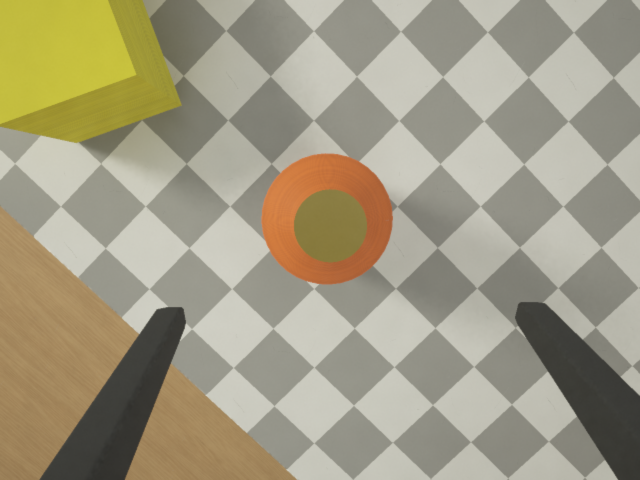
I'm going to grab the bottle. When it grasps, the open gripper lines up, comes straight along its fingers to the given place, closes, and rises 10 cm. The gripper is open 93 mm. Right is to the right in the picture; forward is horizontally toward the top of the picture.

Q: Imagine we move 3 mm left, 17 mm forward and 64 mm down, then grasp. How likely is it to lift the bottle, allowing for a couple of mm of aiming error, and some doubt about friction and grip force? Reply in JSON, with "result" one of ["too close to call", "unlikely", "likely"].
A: {"result": "likely"}

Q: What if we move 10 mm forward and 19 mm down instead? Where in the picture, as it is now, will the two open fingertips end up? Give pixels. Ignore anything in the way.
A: (201, 268) and (490, 264)

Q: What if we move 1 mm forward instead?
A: (184, 312) and (516, 307)

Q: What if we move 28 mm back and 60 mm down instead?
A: (230, 340) and (446, 336)

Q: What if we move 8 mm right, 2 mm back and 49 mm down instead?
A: (244, 284) and (478, 280)
